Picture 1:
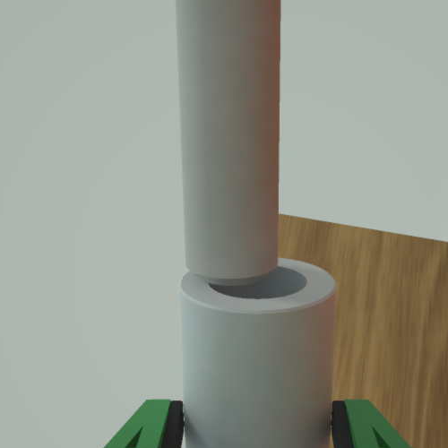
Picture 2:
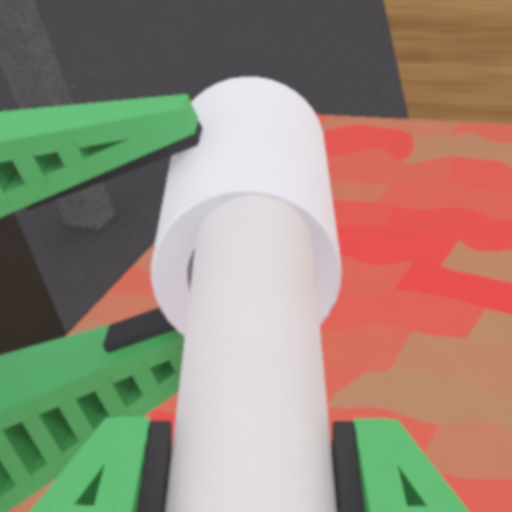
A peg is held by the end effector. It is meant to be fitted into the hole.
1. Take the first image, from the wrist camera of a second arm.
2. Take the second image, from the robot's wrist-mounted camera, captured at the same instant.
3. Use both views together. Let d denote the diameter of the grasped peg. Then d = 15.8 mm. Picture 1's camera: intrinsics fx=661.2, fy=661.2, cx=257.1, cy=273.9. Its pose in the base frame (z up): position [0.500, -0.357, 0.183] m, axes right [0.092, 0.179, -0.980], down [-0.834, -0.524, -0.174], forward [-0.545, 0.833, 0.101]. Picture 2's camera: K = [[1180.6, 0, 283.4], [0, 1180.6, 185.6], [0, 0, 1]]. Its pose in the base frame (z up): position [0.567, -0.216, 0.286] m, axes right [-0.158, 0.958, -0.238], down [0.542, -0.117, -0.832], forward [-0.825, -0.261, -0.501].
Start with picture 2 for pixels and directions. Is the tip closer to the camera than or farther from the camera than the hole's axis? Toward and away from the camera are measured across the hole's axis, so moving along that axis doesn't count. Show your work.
Picture 2: tip at (254, 242), hole at (246, 276)
Picture 1: tip at (232, 273), hole at (257, 280)
Let g be the gap along the axis, d the offset away from picture 2's camera, and s the offset to the right in picture 2
s ≈ 1.0 mm
In picture 2 it looks -4.6 mm out along the axis: 0.46 g + 0.89 d - 0.01 s = -4.6
In picture 1 it looks 1.2 mm out along the axis: 0.94 g - 0.14 d + 0.32 s = 1.2
Solving: g = 0.2 mm, d = -5.2 mm
So: closer
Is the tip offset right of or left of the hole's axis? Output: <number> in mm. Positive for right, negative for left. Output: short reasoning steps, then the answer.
Tip at (254, 242), hole at (246, 276)
Gap along the axis ≈ 0.2 mm
Pushed straight in, it lands at (254, 242)
Its miss has a component of 7.0 px right
Scale that way ≈ 7.23 px/mm
Offset = 7.0 / 7.23 = 1.0 mm
So: +1.0
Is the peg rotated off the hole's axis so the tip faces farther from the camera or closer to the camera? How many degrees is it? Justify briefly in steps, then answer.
Tip at (254, 242)
50 mm back along its center line: (251, 464)
If it were straight, that would be at (251, 464)
The difference has a component of 0.0 px farther from the camera
At about 8.4 px/mm, that's 0.0 / 8.4 = 0.0 mm
Its back end leans asin(0.0 / 50) = 0° that way
So: 0 deg
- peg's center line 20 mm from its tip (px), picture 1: (230, 157)
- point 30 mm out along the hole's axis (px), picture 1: (257, 96)
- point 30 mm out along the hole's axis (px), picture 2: (243, 395)
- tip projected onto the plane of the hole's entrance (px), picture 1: (232, 274)
